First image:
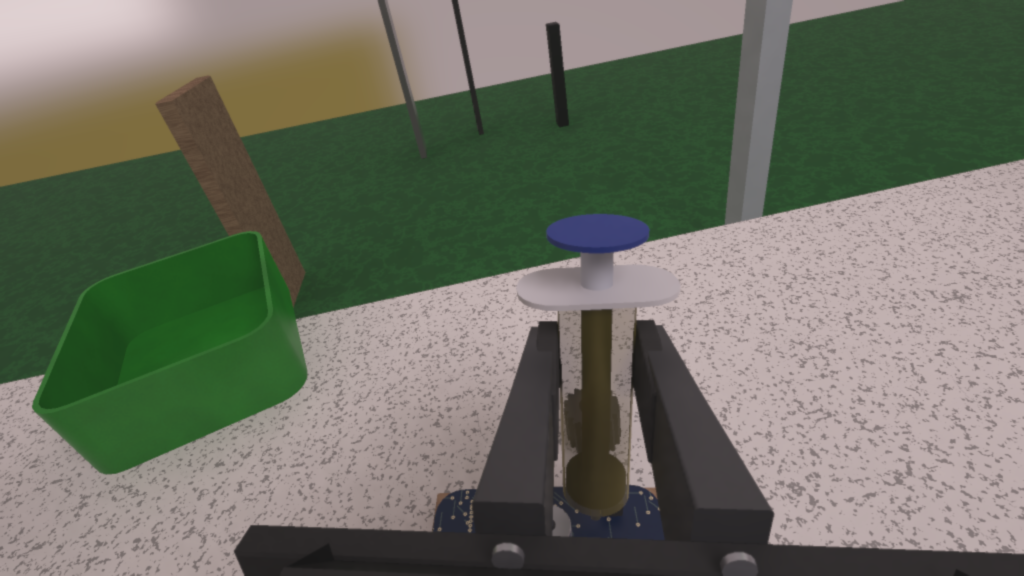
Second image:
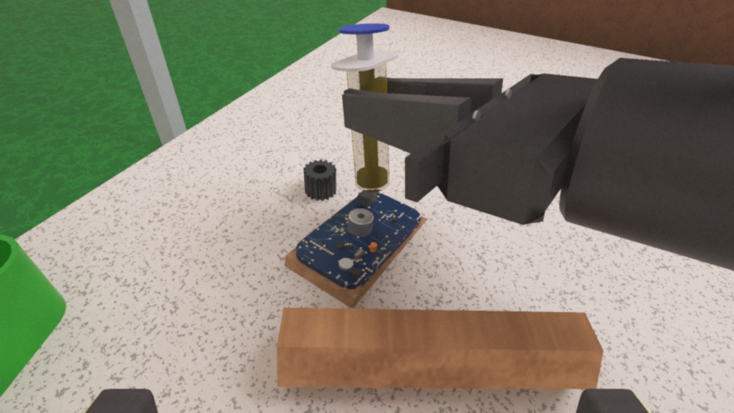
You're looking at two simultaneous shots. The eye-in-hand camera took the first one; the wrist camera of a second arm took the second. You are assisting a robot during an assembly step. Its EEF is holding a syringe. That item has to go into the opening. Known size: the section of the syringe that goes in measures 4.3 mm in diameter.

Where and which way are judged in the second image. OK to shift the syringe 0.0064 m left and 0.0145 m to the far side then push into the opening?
No. That move goes the wrong way. Tilt the syringe's tail end 9° right and 5° to the near side, pivoting on its leading end. Shift the syringe 0.0064 m left and 0.0145 m to the near side. Then slide it straight in.
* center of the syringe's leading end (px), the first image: (595, 516)
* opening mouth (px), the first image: (548, 524)
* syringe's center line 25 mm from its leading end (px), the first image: (595, 459)
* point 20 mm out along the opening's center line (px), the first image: (546, 490)
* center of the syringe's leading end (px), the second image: (373, 200)
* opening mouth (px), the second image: (361, 215)
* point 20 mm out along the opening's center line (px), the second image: (364, 189)
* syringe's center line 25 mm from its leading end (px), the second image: (371, 165)
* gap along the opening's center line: 0.0017 m
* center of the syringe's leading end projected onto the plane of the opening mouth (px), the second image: (373, 202)
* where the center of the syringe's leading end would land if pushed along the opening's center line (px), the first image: (595, 519)
